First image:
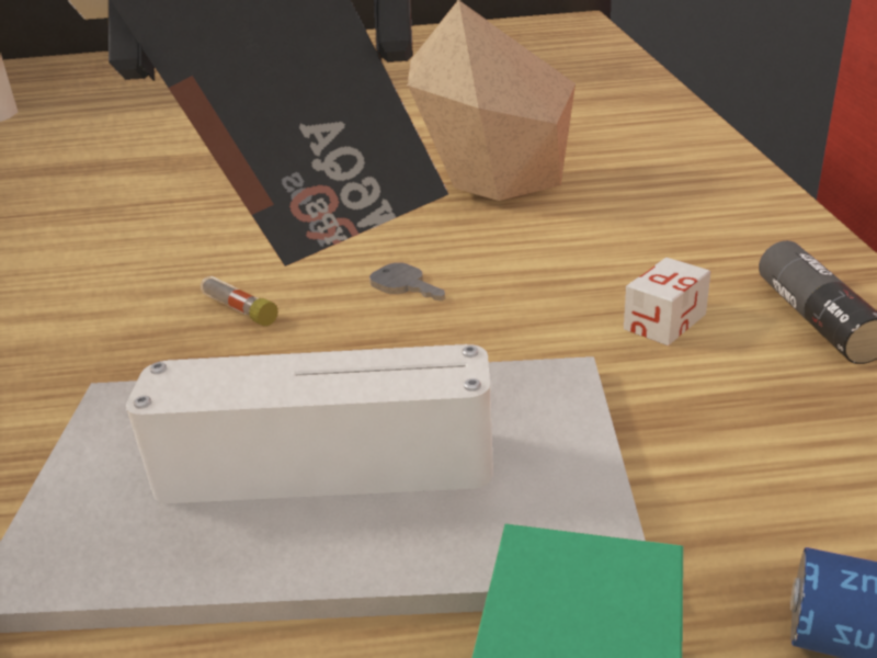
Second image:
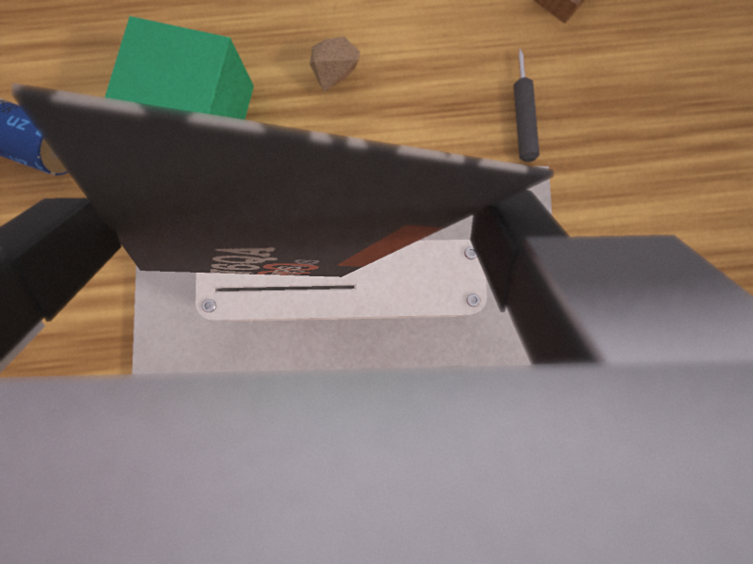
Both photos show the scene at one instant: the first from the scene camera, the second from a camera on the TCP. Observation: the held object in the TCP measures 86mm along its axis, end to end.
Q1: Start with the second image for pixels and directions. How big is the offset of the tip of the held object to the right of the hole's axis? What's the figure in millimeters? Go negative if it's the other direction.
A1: -0.1
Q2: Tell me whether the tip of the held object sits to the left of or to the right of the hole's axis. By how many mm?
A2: Left, 0.1 mm
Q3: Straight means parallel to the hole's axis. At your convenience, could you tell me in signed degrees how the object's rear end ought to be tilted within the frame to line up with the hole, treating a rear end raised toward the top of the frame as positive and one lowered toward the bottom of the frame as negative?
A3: -2.2°
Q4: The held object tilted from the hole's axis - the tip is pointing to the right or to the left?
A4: Left
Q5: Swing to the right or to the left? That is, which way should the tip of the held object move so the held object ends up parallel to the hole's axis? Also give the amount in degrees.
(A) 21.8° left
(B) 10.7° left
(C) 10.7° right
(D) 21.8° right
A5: D
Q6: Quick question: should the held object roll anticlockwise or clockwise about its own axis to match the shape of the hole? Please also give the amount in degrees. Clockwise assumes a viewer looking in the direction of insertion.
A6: 0.0°
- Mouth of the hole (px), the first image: (380, 369)
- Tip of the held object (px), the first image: (365, 231)
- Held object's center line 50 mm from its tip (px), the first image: (276, 77)
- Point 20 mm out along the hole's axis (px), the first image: (374, 315)
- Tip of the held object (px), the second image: (249, 272)
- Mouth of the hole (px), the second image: (284, 288)
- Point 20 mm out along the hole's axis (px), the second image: (272, 282)
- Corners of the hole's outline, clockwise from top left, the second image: (216, 287), (352, 284), (352, 288), (216, 291)
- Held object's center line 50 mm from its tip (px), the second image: (281, 228)
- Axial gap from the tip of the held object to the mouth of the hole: 48.5 mm
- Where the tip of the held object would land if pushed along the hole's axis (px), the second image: (284, 288)
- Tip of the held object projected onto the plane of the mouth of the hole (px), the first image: (381, 368)
